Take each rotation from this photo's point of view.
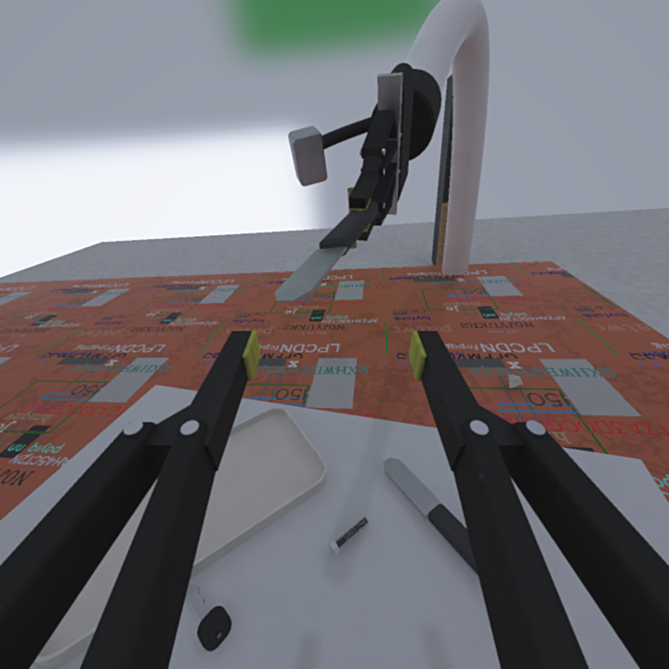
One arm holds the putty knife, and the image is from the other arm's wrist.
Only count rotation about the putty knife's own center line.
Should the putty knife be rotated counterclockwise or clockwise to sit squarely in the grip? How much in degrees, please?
12° clockwise
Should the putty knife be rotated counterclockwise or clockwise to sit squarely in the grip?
Clockwise
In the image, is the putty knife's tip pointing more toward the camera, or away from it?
Toward
